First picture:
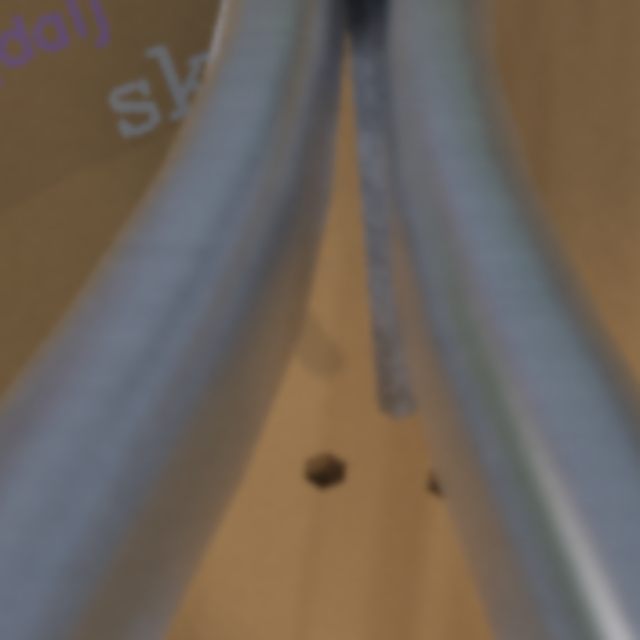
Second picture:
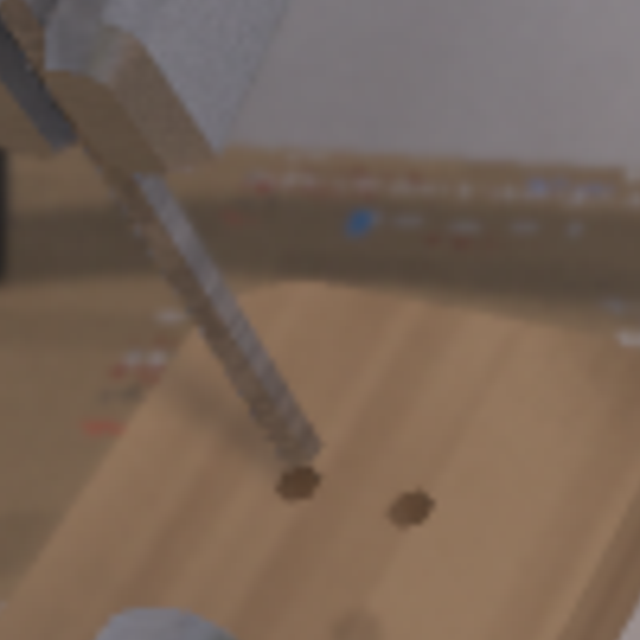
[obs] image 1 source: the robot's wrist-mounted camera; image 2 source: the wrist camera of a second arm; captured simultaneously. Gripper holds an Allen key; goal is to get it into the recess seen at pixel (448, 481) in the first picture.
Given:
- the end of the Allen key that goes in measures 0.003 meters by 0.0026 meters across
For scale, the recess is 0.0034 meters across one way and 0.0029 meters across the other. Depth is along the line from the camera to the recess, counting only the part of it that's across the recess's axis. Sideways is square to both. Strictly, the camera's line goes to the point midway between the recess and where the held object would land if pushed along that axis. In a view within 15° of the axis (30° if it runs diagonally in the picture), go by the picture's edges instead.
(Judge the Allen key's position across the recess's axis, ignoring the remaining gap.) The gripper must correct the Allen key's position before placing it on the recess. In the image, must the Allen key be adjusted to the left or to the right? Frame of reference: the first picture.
To the right
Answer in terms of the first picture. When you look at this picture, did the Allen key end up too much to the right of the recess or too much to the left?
left
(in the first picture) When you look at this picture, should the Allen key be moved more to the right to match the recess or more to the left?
right
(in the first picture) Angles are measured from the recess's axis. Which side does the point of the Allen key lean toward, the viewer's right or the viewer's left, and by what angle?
The viewer's right, 4°
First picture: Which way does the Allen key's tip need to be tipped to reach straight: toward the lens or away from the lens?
Away from the lens, by 6°.
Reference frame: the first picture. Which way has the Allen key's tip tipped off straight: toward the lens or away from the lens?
Toward the lens, by 6°.
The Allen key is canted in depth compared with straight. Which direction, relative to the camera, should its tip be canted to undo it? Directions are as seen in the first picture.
Away from the camera
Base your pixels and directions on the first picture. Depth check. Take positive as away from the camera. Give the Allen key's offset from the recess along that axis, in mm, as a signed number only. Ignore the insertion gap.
+1.7
